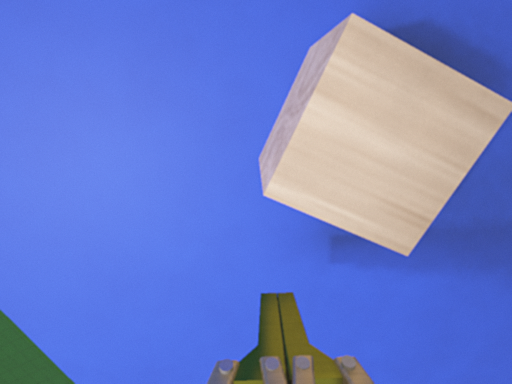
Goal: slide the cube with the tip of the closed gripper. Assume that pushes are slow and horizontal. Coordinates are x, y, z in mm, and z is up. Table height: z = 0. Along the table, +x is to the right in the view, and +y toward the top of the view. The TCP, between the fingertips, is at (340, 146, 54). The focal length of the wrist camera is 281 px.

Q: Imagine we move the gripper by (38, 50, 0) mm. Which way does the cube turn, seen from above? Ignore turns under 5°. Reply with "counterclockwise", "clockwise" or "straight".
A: counterclockwise

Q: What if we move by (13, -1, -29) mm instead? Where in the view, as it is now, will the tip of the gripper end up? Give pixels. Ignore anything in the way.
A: (294, 274)
